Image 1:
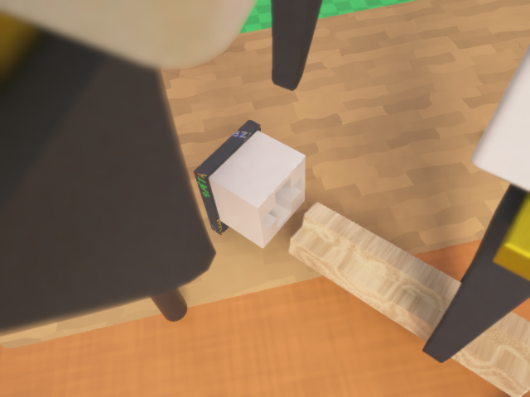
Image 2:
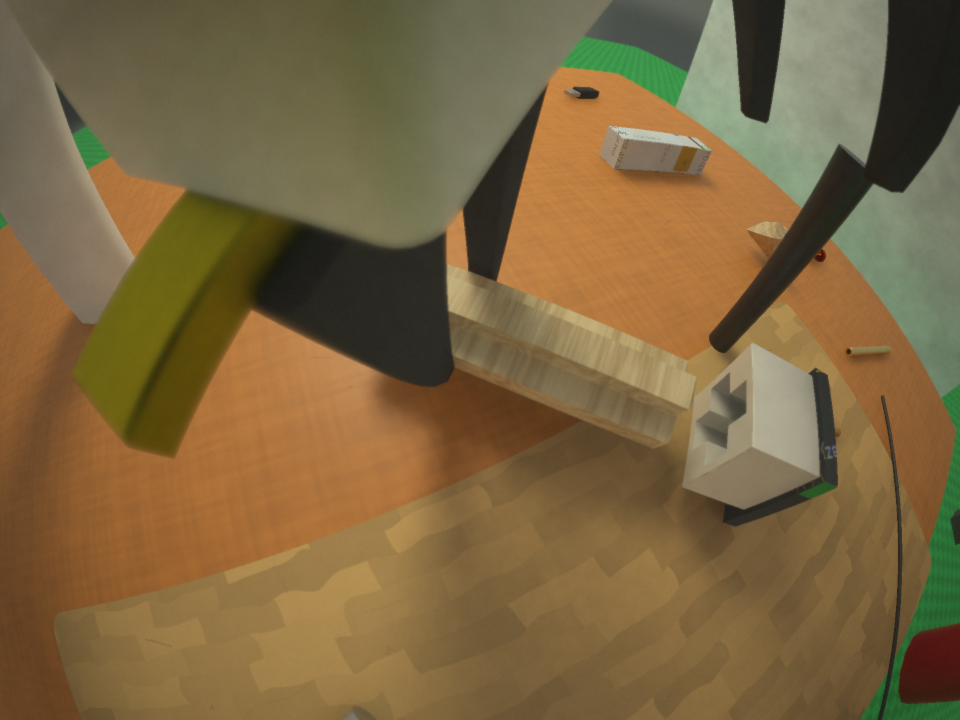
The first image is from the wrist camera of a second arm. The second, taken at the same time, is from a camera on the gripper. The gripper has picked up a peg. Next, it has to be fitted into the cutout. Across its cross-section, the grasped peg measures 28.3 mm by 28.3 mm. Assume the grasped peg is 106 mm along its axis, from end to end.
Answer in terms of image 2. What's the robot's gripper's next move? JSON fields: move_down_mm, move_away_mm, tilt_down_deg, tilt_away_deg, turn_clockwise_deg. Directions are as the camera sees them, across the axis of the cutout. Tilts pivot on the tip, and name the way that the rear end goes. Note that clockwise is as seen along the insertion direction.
{"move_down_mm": -2.3, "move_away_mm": -6.2, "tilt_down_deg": 0, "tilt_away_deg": 0, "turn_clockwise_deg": -13}
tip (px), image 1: (305, 227)
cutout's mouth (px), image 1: (283, 203)
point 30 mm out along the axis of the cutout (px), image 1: (336, 235)
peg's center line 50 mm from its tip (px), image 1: (400, 285)
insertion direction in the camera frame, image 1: [-0.79, -0.47, 0.40]
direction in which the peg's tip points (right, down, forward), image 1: [-0.79, -0.47, 0.40]
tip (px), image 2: (674, 406)
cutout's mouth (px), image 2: (718, 417)
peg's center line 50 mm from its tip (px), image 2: (532, 346)
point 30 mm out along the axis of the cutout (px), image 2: (638, 382)
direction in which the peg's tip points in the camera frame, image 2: [0.92, 0.38, -0.14]
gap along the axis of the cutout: 13.9 mm
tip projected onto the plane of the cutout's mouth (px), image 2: (708, 420)
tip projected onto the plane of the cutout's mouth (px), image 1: (282, 213)
